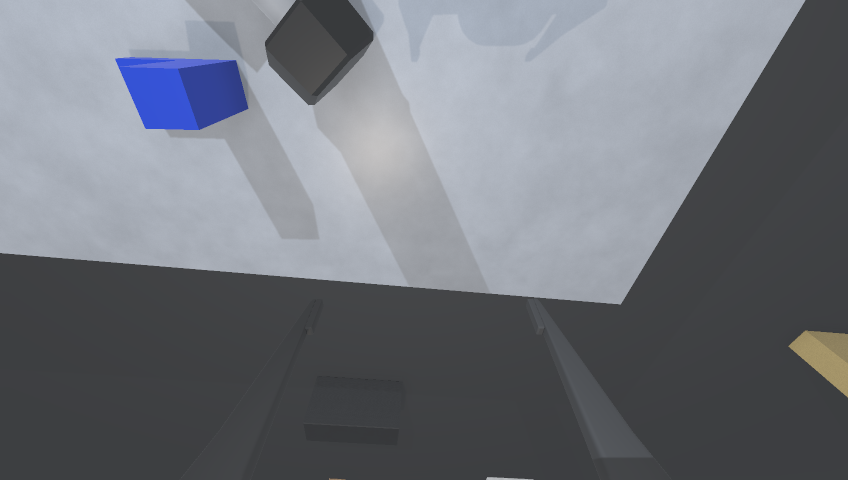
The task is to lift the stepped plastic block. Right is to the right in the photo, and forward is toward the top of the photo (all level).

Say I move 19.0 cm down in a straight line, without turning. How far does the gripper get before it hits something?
All the way
